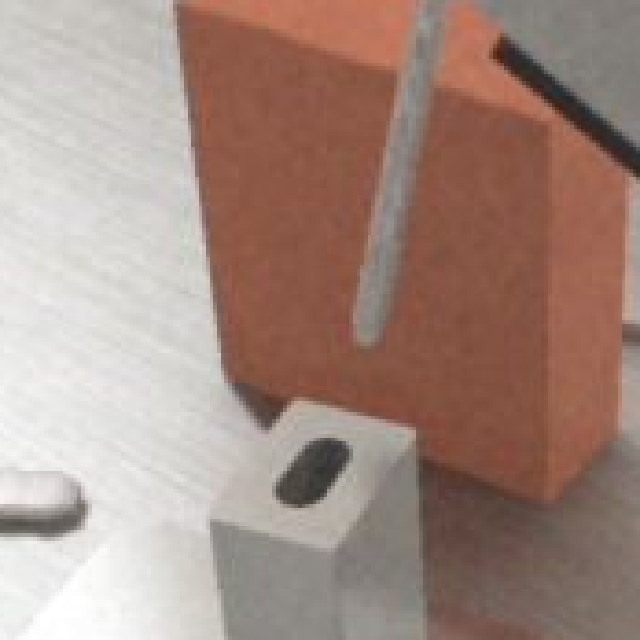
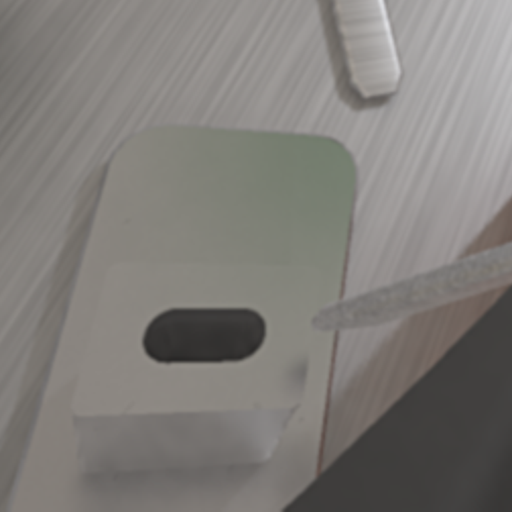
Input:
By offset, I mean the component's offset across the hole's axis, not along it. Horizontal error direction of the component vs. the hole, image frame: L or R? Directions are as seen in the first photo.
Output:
R

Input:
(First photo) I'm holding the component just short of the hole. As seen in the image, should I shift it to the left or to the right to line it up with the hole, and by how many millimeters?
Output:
To the left, 8.4 mm

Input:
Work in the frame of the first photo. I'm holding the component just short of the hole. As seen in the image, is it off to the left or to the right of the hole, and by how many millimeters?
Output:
To the right, 8.4 mm

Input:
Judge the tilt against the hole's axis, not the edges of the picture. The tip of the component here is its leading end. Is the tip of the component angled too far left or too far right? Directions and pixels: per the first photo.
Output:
Too far left

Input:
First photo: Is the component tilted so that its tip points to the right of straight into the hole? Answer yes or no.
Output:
no

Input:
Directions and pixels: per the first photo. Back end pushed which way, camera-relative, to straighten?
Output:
Toward the camera.

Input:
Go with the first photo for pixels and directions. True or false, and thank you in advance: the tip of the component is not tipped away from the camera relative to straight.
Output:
True

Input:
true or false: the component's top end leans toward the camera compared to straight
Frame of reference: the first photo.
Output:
false

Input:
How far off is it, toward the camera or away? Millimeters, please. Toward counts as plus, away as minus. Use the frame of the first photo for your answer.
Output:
-11.9 mm

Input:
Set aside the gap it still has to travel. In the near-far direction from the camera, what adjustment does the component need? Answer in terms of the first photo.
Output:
Move it nearer the camera.
